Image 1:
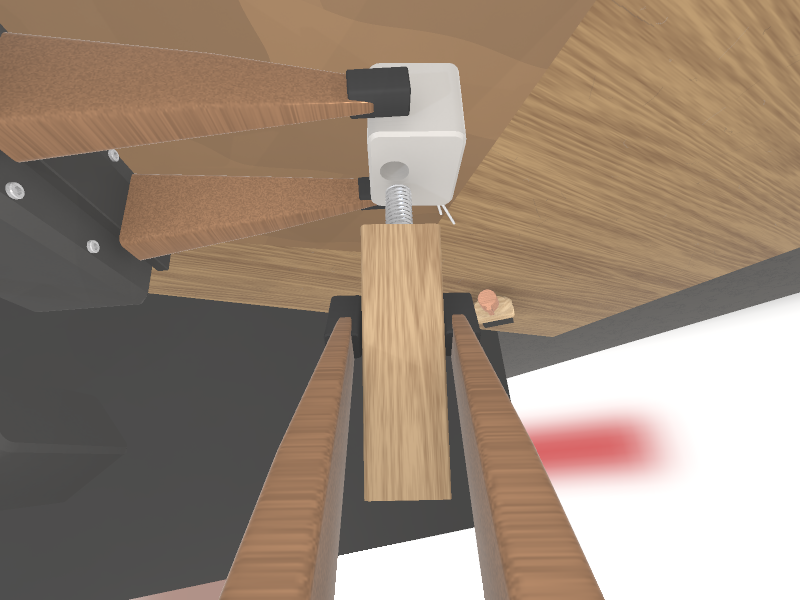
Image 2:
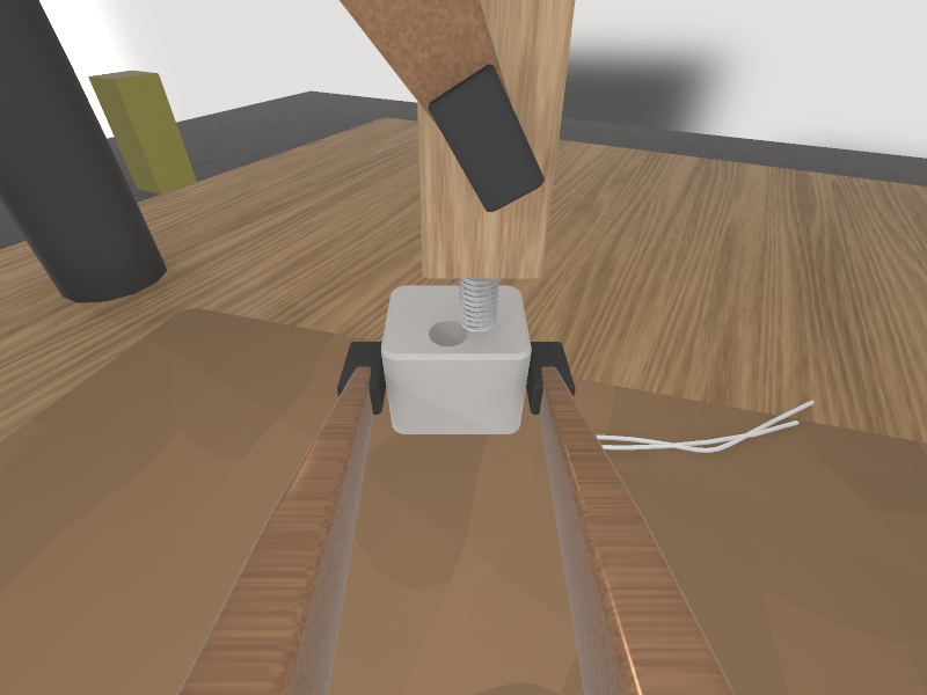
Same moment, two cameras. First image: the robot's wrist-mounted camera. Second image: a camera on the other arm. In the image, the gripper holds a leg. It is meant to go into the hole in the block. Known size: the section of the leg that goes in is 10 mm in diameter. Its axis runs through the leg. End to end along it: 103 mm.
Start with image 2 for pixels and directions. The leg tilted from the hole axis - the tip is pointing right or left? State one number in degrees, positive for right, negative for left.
0
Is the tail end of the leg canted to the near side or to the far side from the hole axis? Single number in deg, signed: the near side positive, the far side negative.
0
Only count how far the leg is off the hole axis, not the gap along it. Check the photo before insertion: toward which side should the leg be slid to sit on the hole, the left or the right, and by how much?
The left, 8 mm
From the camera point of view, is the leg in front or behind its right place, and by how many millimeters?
Behind, 2 mm
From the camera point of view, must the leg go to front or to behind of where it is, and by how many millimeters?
To front, 2 mm
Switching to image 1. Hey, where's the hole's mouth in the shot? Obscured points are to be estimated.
(394, 171)
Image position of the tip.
(398, 191)
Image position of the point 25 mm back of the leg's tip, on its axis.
(399, 250)
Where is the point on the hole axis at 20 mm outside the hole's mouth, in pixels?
(395, 218)
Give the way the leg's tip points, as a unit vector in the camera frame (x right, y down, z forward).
[-0.02, -0.93, 0.38]
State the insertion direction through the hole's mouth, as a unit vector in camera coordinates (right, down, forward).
[-0.02, -0.93, 0.38]
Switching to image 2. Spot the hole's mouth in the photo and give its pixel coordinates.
(448, 333)
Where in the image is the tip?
(477, 321)
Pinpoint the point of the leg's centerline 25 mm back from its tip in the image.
(481, 237)
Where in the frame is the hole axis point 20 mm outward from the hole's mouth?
(447, 270)
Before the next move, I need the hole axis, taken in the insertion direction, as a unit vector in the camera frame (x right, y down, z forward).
[0.00, 0.74, 0.67]
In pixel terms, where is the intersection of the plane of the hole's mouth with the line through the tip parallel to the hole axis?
(477, 329)
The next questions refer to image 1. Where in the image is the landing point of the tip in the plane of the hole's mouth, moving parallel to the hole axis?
(398, 185)
